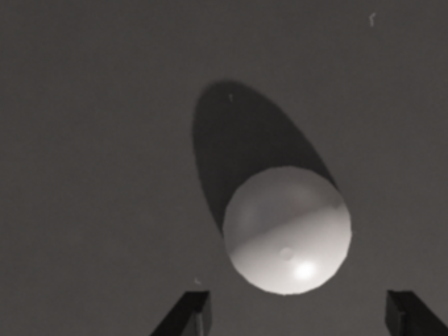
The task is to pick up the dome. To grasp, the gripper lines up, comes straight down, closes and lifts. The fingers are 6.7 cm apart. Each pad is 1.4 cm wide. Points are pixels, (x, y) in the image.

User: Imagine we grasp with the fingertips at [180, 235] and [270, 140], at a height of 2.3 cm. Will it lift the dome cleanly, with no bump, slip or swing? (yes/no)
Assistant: no
